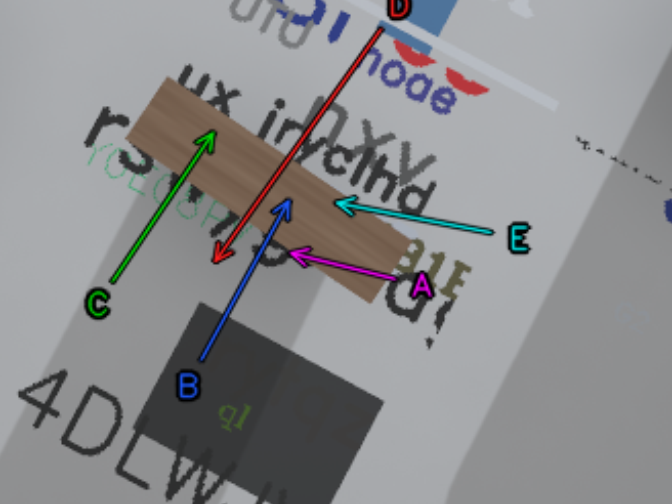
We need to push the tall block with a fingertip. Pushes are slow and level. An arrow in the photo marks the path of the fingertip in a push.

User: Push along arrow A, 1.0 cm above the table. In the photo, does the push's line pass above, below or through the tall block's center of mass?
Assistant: Below it

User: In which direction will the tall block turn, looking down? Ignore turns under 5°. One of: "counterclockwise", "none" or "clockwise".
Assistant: clockwise
